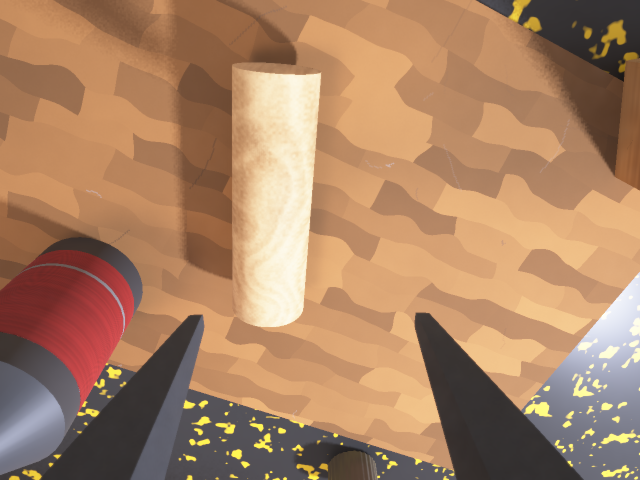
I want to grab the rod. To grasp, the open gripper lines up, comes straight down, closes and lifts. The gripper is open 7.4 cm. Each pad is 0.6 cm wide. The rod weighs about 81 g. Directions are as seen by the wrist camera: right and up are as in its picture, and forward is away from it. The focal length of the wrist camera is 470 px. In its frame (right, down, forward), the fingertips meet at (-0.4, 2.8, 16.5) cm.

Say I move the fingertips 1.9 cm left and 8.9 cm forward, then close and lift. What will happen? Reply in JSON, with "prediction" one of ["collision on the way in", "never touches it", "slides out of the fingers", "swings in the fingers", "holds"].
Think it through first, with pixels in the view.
Open fingertips: (208, 291) and (346, 290)
Their height above the table: 1.5 cm
Way in: clear.
The fingers overlap it by 2.3 cm from their tips.
Width at the pads: 3.7 cm
Once gripped, the pads press on it head-on.
Weight: about 81 g
Center of mass: (272, 200), 5.4 cm horizontally from the middle of where it's gripped
The pads can hold that.
Answer: {"prediction": "holds"}
